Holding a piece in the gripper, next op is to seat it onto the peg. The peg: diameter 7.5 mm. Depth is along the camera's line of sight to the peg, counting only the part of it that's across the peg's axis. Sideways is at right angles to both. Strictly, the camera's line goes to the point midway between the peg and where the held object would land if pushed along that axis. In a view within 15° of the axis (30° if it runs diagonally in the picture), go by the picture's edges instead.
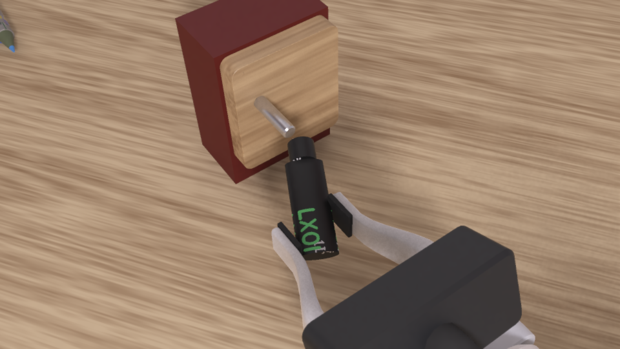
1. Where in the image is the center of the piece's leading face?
[300, 143]

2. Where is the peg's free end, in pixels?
[290, 132]

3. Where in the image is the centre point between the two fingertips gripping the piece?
[305, 217]

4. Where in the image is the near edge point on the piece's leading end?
[294, 137]

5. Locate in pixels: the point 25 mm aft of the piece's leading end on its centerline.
[307, 186]

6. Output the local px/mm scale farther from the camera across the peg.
1.2

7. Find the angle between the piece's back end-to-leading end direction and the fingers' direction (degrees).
29

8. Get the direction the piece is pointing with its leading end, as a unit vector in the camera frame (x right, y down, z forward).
[-0.14, -0.86, 0.49]

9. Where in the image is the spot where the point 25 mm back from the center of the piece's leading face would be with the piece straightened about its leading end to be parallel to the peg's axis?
[329, 173]

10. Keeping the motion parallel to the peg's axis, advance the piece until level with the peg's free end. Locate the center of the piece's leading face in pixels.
[290, 132]

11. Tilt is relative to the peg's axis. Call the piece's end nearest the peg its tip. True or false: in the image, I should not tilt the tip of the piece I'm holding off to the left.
False
